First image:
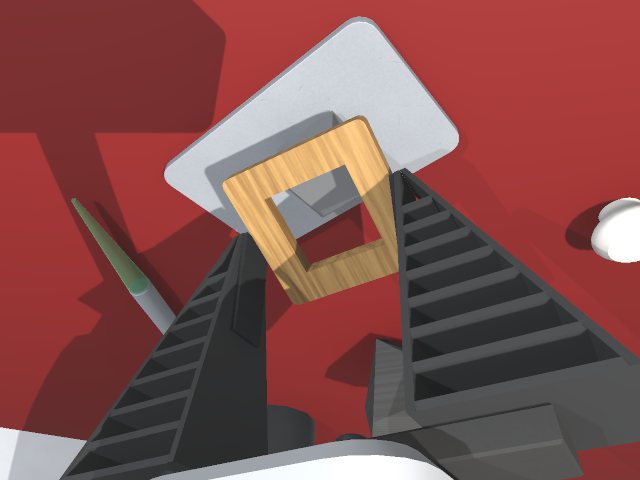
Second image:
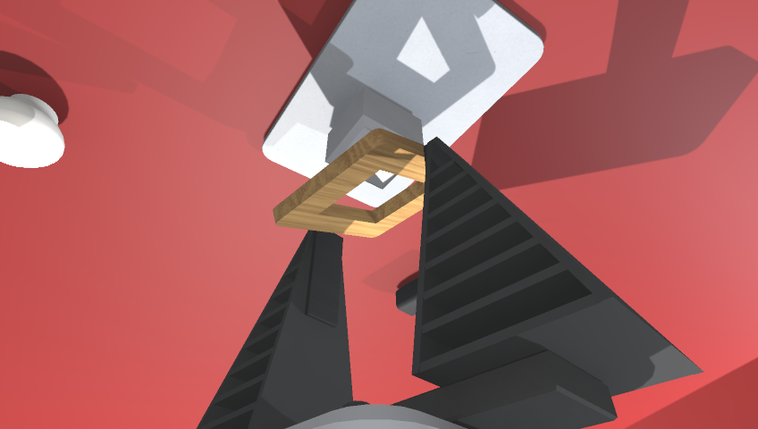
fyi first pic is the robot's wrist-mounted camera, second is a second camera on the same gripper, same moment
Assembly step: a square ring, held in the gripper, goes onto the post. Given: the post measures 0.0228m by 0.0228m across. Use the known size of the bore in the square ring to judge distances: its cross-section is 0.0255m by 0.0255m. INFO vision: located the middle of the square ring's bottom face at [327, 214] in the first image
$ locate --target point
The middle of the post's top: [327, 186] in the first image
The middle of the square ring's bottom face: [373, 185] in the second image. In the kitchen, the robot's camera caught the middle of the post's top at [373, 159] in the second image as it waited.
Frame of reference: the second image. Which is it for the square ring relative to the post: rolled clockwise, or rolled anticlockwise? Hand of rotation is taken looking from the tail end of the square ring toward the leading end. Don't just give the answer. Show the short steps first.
Across its leading end, its midline runs from [325, 219] to [430, 146]
Matched to the post, that would run from [335, 220] to [420, 143]
So it's rolled about 10° clockwise
=> clockwise
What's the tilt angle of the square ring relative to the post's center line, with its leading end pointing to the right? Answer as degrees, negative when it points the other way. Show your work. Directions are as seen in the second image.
Leading end at [373, 185]
10 mm back along its center line: [382, 215]
If it were straight, that would be at [373, 210]
The difference has a component of 9.6 px to the right
At about 3.45 px/mm, that's 9.6 / 3.45 = 2.8 mm
Its tail end leans asin(2.8 / 10) = 16° that way, so its leading end points to the left
=> -16
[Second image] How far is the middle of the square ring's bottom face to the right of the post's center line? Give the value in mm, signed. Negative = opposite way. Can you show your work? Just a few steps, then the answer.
Leading end at [373, 185], post at [373, 159]
Gap along the axis ≈ 11.9 mm
Pushed straight on, it lands at [373, 159]
Its miss has a component of 0.0 px to the right
Scale that way ≈ 3.15 px/mm
Offset = 0.0 / 3.15 = 0.0 mm
=> 0.0
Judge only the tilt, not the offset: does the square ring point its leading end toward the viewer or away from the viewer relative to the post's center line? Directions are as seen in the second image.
toward
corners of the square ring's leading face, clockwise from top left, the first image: [225, 177], [364, 112], [430, 252], [298, 297]
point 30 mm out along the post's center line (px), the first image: [327, 264]
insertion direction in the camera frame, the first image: [0.00, -0.75, 0.66]
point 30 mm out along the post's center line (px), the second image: [372, 232]
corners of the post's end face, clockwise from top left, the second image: [365, 126], [415, 153], [381, 188], [333, 164]
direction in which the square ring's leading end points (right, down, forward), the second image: [-0.27, -0.88, 0.38]
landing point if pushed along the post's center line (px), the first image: [327, 186]
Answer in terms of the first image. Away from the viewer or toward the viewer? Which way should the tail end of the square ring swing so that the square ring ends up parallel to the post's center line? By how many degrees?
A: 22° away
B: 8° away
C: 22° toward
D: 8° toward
A
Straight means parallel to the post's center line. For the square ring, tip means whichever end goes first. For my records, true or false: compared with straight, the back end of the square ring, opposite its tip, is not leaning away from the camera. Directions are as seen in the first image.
True
